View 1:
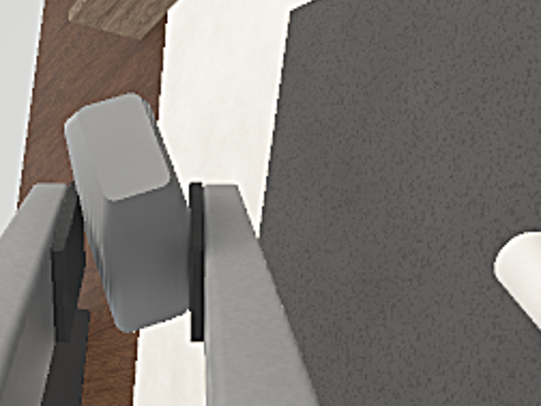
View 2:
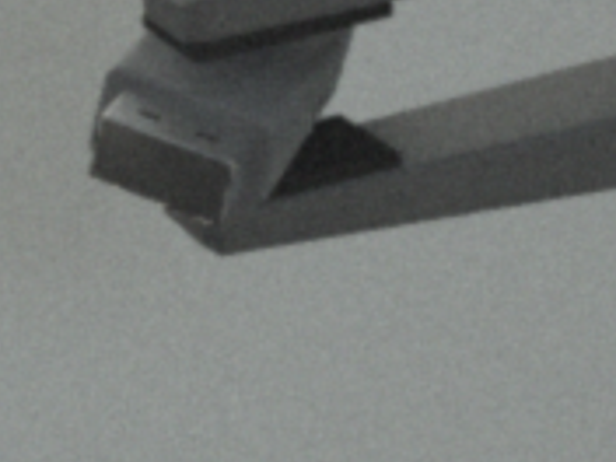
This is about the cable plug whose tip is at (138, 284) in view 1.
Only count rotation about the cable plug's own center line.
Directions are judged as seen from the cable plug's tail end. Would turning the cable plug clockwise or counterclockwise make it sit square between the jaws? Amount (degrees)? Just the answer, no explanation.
19° clockwise
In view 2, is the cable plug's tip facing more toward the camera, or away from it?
Toward
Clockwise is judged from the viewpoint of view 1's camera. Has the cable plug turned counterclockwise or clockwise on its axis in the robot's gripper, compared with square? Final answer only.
Counterclockwise
